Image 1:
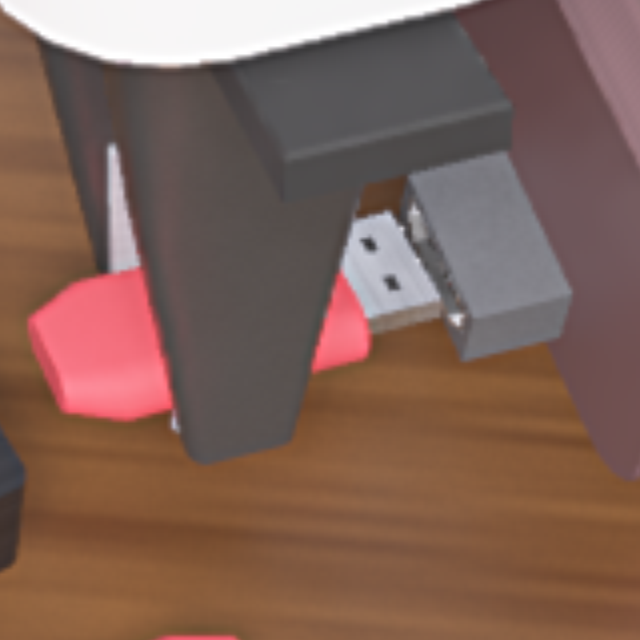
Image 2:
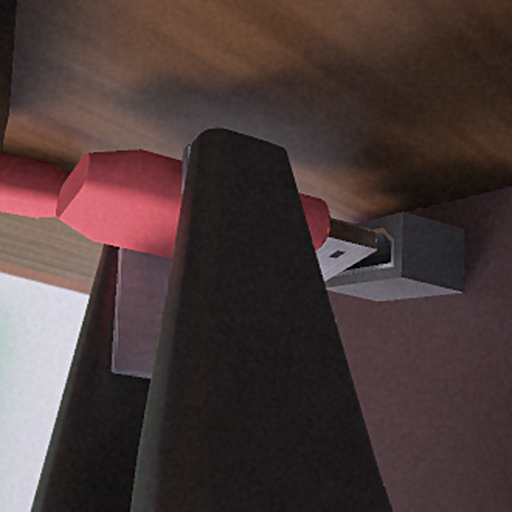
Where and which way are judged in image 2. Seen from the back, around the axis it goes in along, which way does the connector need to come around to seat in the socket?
Clockwise
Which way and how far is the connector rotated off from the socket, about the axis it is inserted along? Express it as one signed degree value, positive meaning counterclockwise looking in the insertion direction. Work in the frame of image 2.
+15.1°
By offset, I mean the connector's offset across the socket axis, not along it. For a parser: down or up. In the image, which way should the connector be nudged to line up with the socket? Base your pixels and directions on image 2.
up
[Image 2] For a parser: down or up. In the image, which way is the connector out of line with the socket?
down
